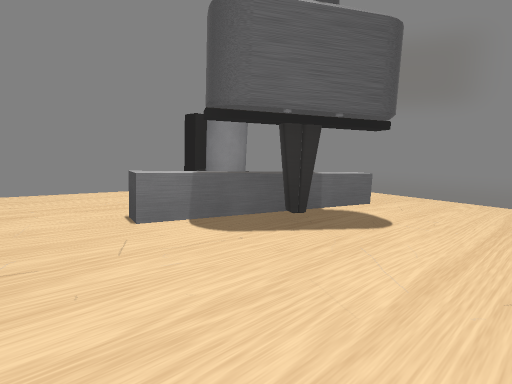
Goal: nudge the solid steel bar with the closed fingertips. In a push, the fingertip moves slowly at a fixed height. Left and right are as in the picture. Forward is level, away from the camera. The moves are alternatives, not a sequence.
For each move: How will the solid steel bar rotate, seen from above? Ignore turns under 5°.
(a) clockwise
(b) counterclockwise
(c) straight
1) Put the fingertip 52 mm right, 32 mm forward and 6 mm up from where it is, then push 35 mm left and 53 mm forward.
b
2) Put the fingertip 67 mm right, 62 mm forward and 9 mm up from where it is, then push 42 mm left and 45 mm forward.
b
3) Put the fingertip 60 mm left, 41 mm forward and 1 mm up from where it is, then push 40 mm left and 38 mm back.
c
